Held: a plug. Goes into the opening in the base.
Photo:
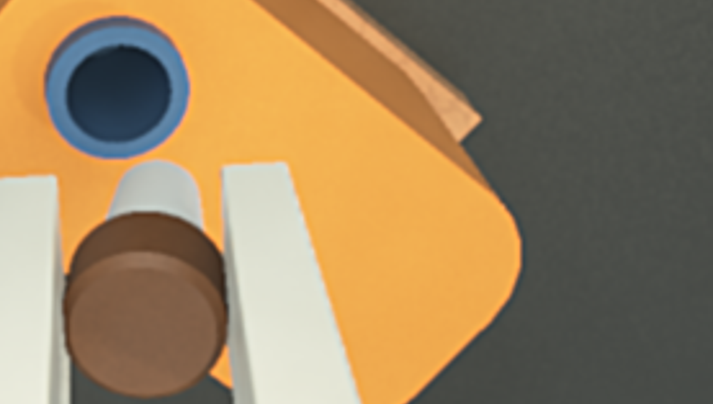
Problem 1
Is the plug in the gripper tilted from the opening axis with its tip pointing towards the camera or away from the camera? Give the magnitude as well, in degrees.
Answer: Away, 4°
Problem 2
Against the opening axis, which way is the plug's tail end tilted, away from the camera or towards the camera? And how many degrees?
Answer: Towards, 4°
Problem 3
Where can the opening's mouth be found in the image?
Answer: [118, 94]
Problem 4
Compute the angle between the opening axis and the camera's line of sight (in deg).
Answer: 24°
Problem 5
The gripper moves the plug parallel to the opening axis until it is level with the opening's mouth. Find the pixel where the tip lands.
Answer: [135, 130]
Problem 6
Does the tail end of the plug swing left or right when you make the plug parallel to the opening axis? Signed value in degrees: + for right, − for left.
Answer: 11
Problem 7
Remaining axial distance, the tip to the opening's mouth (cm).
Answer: 1.7 cm
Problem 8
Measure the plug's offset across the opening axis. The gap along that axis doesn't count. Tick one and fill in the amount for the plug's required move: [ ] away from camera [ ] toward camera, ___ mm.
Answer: Toward camera, 5 mm
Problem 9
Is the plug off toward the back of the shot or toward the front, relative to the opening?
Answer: Toward the back
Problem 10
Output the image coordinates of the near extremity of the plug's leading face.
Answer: [145, 161]
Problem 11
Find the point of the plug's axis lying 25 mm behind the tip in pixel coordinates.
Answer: [144, 319]
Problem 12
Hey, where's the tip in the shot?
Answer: [157, 198]
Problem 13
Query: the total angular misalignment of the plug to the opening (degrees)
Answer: 11°
